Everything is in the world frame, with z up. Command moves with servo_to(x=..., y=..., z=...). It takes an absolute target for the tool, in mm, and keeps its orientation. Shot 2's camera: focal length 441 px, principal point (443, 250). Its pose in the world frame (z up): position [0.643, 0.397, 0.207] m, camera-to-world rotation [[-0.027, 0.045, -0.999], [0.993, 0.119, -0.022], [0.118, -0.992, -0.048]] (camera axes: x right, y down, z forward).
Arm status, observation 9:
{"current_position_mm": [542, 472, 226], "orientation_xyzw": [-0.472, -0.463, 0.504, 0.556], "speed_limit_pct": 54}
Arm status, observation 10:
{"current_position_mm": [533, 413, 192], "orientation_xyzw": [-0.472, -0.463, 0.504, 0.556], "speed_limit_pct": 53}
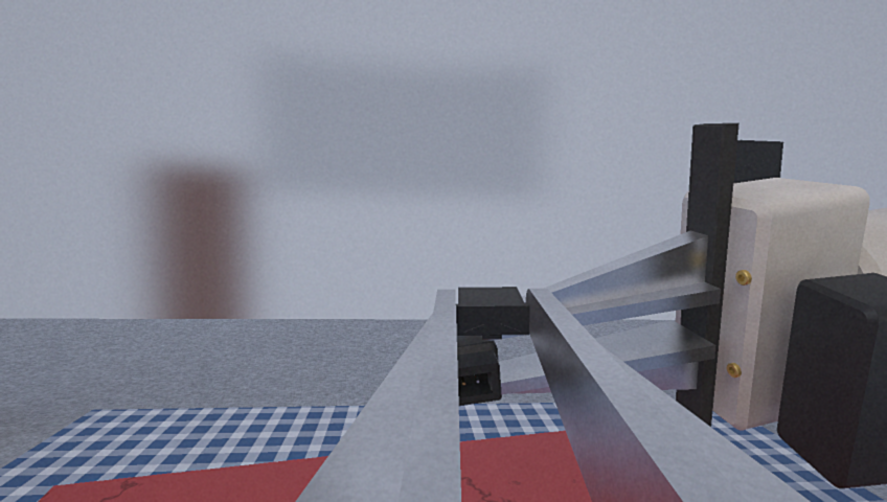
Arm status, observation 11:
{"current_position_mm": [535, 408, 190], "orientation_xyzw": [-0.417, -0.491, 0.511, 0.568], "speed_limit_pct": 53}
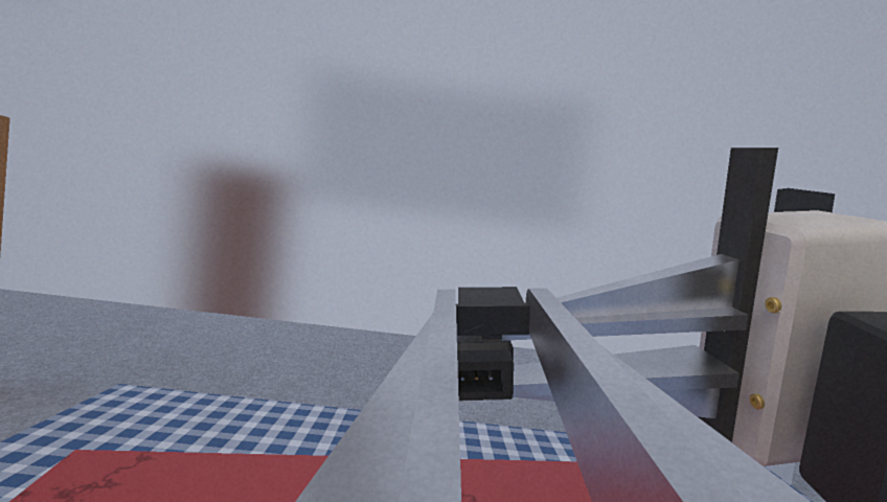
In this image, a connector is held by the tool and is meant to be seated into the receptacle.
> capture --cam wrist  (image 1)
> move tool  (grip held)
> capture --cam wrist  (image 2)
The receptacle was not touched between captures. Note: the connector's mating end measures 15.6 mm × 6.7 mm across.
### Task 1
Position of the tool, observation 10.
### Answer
[533, 413, 192]
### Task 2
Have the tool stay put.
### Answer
servo_to(x=535, y=408, z=190)
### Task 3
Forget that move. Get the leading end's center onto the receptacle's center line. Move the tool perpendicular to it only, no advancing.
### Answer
servo_to(x=530, y=409, z=163)
